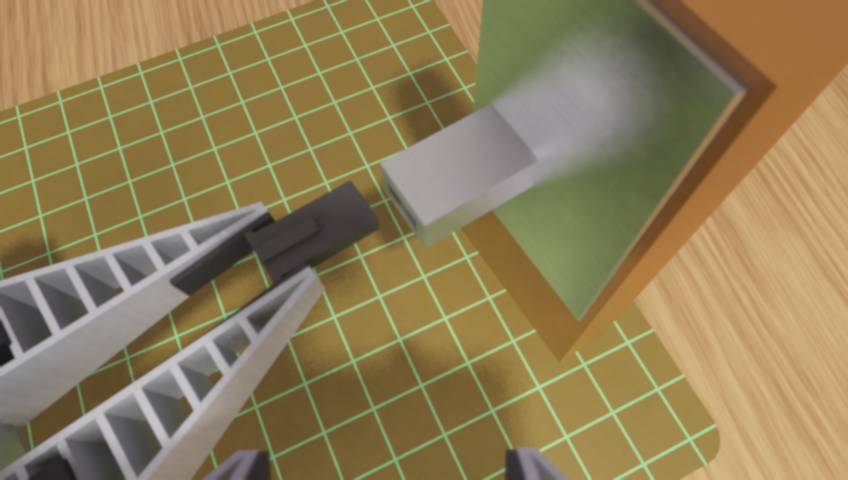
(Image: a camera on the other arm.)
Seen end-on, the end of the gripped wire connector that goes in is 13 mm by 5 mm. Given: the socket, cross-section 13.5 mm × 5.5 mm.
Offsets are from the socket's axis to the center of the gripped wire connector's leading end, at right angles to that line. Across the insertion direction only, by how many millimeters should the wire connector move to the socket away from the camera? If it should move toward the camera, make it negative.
+4.2 mm
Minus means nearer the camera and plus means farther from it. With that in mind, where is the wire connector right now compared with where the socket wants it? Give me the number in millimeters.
-4.2 mm
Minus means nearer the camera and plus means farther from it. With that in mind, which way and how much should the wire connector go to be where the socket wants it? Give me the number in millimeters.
+4.2 mm
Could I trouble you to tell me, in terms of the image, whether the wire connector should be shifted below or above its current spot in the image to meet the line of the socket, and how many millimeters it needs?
Below, 5.0 mm
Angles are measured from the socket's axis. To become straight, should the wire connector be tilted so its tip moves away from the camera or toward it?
It should be tilted so its tip moves toward the camera.
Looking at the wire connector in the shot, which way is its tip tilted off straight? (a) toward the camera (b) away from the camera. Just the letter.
b
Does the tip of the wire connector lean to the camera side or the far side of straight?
It leans to the far side, by 2°.
